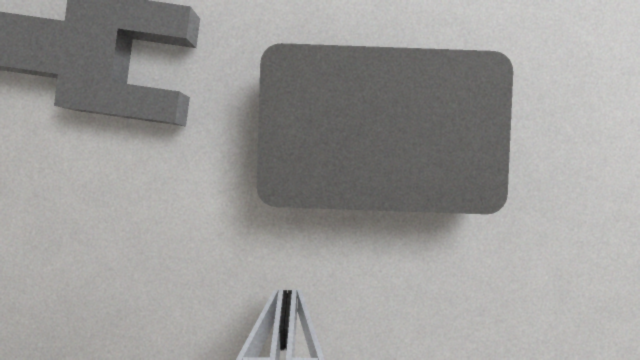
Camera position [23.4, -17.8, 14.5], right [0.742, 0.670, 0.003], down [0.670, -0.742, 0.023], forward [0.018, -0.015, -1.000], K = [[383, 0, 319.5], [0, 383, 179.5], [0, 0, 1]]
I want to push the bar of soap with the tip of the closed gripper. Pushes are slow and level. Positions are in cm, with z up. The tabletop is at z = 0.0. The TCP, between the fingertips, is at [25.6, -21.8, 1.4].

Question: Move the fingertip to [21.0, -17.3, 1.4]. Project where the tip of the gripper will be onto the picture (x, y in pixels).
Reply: [277, 112]

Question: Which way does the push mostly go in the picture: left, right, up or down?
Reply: up

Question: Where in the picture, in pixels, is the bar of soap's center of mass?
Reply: [378, 133]

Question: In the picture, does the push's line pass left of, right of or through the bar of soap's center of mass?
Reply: Left of it

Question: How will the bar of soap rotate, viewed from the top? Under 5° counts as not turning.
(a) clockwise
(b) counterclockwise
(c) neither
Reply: a

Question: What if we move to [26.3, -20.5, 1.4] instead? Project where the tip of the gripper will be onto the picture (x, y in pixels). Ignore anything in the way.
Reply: [328, 288]
